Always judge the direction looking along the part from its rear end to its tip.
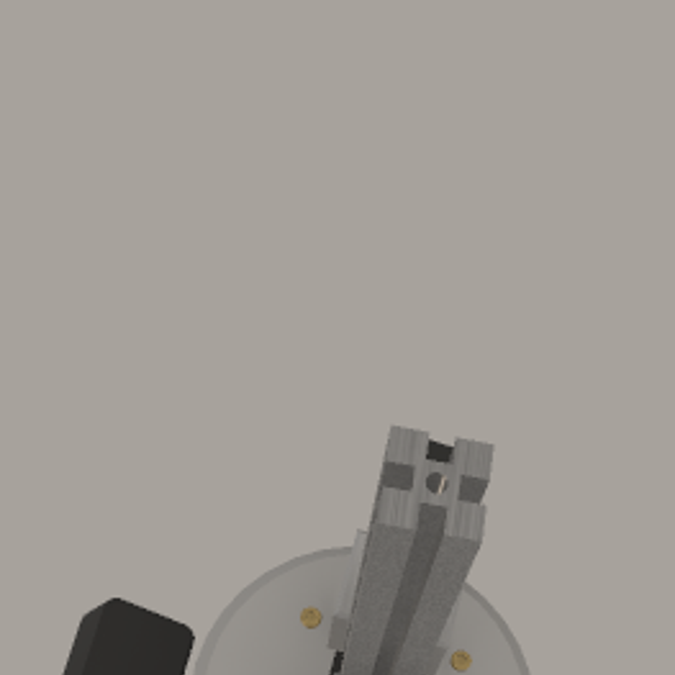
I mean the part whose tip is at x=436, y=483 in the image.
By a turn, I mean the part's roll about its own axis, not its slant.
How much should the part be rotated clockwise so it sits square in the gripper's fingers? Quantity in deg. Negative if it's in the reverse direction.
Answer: -7
